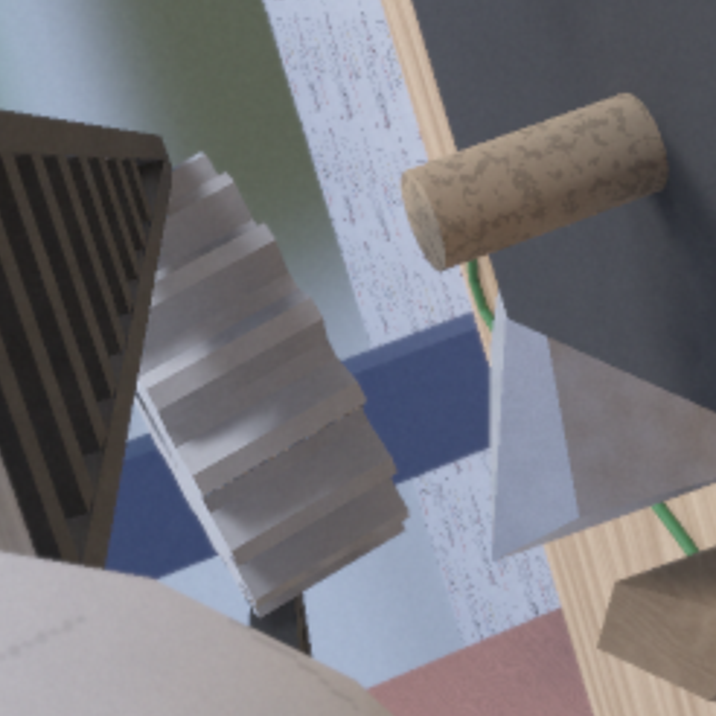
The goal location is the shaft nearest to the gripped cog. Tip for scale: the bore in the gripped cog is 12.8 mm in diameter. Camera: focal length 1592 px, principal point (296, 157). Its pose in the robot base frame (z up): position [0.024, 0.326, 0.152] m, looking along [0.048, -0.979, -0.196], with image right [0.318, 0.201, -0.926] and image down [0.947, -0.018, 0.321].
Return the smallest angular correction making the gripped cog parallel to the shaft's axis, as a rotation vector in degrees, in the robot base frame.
[0, -9, 0]
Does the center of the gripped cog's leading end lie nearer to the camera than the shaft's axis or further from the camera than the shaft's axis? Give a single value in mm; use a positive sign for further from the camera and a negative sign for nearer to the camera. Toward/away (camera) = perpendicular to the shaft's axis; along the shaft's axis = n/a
3.1
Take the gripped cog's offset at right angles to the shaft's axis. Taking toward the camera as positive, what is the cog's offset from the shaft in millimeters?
-3.1 mm
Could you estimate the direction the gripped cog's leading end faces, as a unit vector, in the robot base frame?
[-0.15, -0.01, -0.99]
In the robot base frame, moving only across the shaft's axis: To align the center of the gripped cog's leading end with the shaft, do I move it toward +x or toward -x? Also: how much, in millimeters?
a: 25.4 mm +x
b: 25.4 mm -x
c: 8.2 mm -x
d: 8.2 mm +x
c
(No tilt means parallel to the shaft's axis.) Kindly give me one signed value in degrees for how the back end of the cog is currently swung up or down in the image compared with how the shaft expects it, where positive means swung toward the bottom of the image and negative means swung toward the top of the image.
+9°
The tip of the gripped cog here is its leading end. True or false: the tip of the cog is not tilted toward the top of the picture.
False
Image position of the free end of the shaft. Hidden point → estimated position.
(422, 221)
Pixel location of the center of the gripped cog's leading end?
(296, 340)
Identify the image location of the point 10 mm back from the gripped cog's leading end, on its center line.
(219, 383)
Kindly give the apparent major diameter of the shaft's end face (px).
107
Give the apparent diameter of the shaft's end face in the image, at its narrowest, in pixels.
27
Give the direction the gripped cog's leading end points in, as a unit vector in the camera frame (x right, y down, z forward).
[0.86, -0.46, 0.19]
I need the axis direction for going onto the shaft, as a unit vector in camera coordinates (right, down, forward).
[0.93, -0.32, 0.20]
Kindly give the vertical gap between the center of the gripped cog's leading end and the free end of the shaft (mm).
17.9
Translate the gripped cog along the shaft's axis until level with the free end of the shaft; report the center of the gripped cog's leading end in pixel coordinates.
(439, 287)
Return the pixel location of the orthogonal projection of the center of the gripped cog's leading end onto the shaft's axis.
(277, 273)
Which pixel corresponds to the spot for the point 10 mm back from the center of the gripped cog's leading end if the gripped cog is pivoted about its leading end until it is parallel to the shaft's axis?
(214, 371)
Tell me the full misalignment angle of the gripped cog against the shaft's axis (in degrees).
9
